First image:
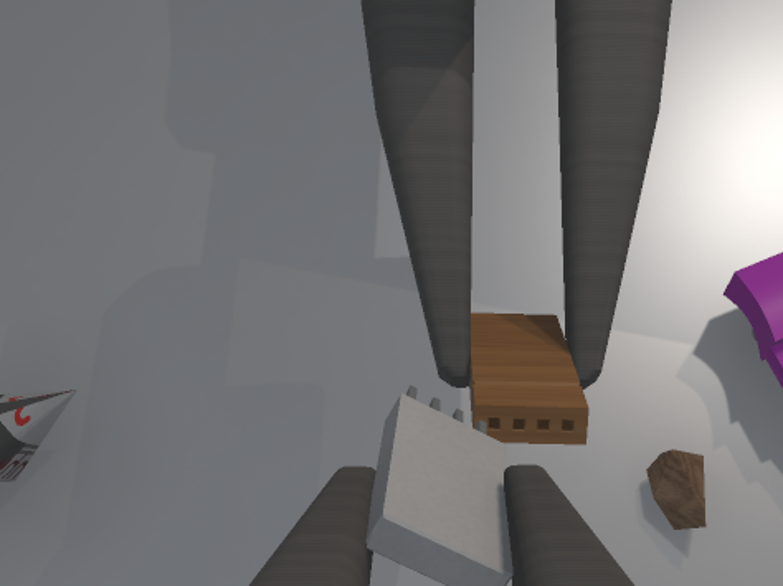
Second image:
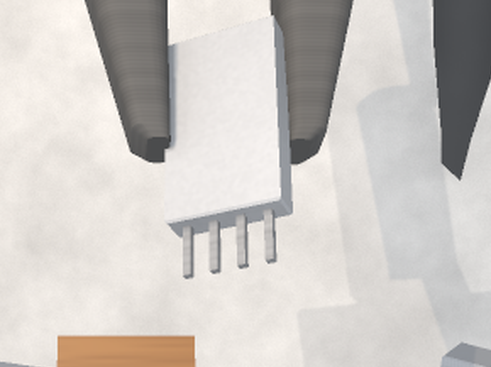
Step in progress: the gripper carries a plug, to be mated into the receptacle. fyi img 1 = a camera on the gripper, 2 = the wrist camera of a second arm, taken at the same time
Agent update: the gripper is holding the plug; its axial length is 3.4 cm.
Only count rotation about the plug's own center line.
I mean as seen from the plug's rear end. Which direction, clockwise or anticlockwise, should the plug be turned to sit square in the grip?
Anticlockwise
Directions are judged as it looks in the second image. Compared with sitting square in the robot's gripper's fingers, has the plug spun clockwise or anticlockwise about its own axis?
Anticlockwise
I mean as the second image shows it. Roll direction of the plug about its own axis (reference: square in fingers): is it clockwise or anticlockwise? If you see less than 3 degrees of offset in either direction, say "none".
Anticlockwise
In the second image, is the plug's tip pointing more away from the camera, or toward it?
Toward
